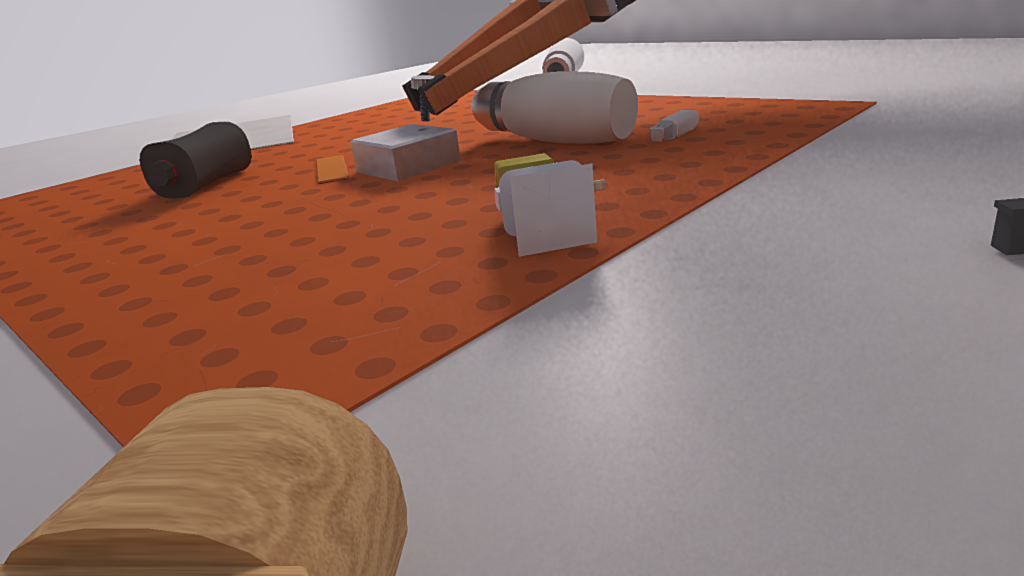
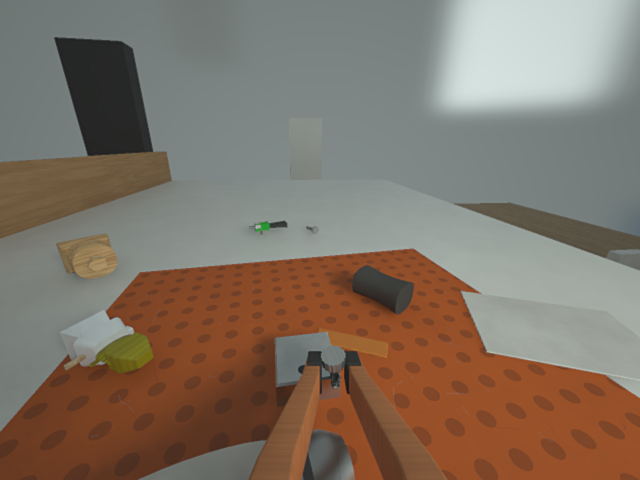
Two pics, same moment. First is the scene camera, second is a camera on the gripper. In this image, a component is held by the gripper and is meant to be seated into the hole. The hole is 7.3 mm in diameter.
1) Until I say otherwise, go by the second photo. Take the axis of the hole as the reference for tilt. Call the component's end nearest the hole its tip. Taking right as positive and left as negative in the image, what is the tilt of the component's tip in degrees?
5°
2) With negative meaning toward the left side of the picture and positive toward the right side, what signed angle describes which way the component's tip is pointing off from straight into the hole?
+5°
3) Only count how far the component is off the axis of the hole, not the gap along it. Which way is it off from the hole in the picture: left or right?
Right
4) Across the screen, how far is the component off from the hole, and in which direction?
20.8 mm to the right
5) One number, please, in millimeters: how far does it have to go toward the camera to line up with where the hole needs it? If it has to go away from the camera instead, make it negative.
-11.5 mm
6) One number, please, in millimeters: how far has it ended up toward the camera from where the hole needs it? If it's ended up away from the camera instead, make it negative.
+11.5 mm
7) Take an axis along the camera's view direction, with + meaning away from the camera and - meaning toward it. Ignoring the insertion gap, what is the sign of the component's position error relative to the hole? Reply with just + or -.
-
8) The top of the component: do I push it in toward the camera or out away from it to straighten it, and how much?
Out away from the camera, 5 degrees
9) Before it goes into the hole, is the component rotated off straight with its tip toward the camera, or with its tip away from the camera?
It's rotated with its tip away from the camera.
